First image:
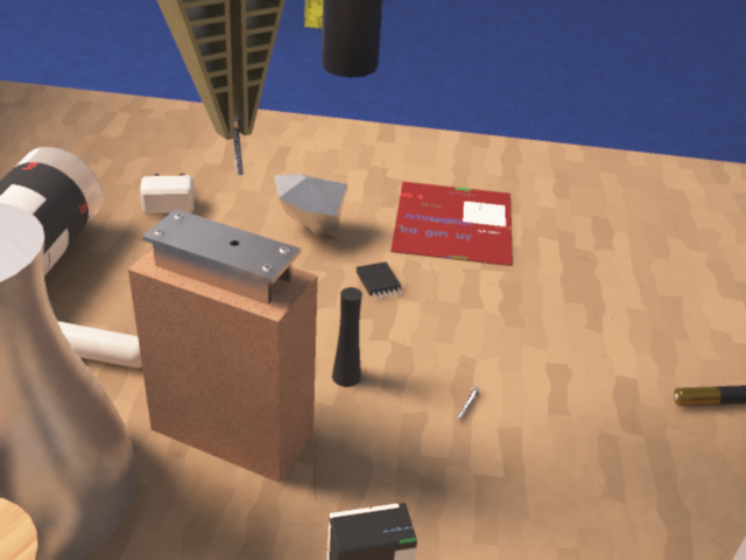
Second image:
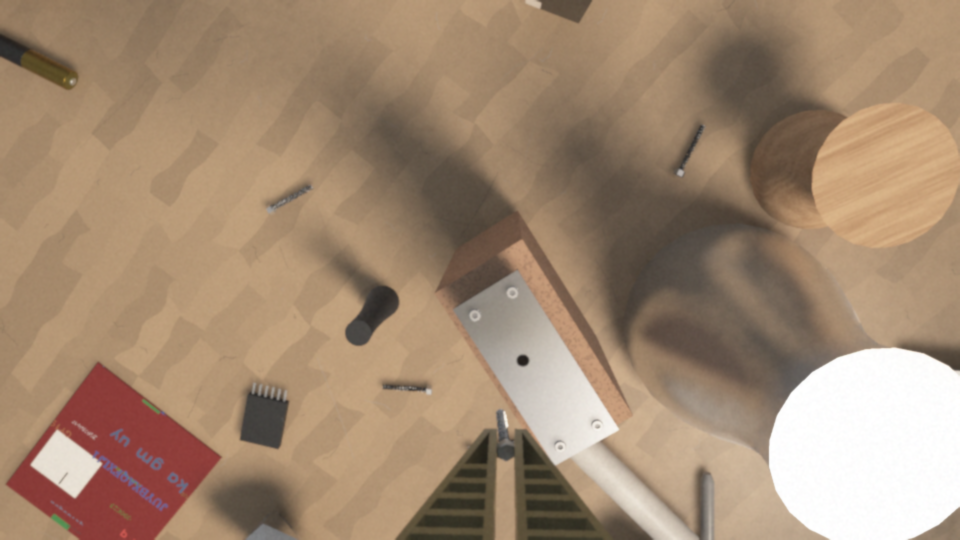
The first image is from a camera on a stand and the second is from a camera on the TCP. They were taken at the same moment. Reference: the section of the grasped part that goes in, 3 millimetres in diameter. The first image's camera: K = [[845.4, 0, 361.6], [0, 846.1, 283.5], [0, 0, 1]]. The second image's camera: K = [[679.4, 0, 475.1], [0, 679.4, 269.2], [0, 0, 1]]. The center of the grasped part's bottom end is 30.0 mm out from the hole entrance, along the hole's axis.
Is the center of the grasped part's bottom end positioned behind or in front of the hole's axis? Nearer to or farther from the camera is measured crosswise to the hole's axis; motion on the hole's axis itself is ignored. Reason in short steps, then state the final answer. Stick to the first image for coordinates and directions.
The first image: leading end at [240, 174], hole at [234, 243]
The second image: leading end at [500, 413], hole at [522, 360]
Let g be the gap along the axis, d the offset away from the first image's camera, and s the offset to the right in the first image
s ≈ 3.7 mm
In the first image it looks 30.0 mm out along the axis: 0.82 g + 0.57 d = 30.0
In the second image it looks 15.3 mm out along the axis: 0.31 g + 0.83 d - 0.47 s = 15.3
Solving: g = 30.1 mm, d = 9.3 mm
Final answer: Behind

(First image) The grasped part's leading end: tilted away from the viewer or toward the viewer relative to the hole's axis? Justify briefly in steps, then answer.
Leading end at [240, 174]
20 mm back along its center line: [236, 133]
If it were straight, that would be at [238, 132]
The difference has a component of 0.7 px toward the viewer
At about 1.13 px/mm, that's 0.7 / 1.13 = 0.6 mm
Its tail end leans asin(0.6 / 20) = 2° that way, so its leading end points away from the viewer
Final answer: Away

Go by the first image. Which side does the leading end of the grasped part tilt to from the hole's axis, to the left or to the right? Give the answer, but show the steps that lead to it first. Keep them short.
Leading end at [240, 174]
20 mm back along its center line: [236, 133]
If it were straight, that would be at [238, 132]
The difference has a component of 2.7 px to the left
At about 2.4 px/mm, that's 2.7 / 2.4 = 1.1 mm
Its tail end leans asin(1.1 / 20) = 3° that way, so its leading end points to the right
Final answer: Right

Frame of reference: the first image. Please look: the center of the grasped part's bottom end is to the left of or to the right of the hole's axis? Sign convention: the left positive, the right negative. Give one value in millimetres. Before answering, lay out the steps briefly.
Leading end at [240, 174], hole at [234, 243]
Gap along the axis ≈ 30.0 mm
Pushed straight in, it lands at [242, 231]
Its miss has a component of 8.4 px to the right
Scale that way ≈ 2.23 px/mm
Offset = 8.4 / 2.23 = 3.8 mm
Final answer: -3.8

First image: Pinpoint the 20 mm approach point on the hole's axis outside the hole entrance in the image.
[232, 205]

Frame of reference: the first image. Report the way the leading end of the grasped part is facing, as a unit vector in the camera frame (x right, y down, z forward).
[0.00, 0.77, 0.64]

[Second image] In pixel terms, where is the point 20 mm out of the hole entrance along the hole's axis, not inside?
[524, 380]

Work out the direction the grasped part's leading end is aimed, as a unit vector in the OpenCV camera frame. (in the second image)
[-0.02, -0.18, 0.98]

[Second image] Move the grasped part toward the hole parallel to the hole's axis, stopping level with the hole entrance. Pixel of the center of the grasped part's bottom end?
[501, 379]
